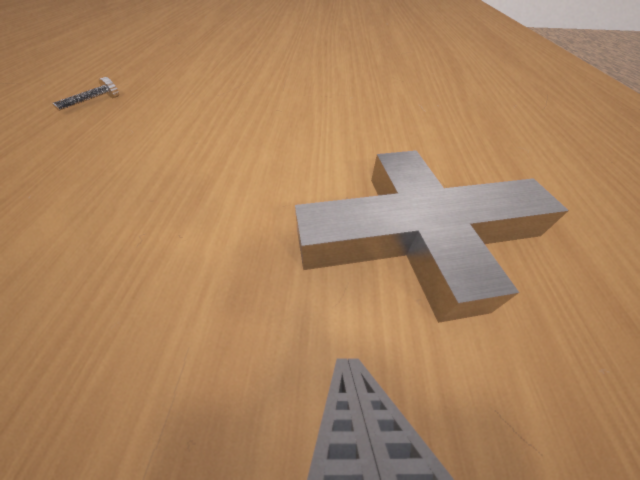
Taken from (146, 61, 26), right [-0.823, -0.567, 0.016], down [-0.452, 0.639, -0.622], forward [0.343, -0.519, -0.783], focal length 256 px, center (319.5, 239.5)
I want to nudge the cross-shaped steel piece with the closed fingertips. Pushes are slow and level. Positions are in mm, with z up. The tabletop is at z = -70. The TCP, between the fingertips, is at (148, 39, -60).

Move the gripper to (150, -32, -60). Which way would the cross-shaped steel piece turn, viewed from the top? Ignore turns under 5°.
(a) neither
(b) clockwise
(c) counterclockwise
a

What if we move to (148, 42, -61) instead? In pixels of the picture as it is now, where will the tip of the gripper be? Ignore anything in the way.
(341, 375)
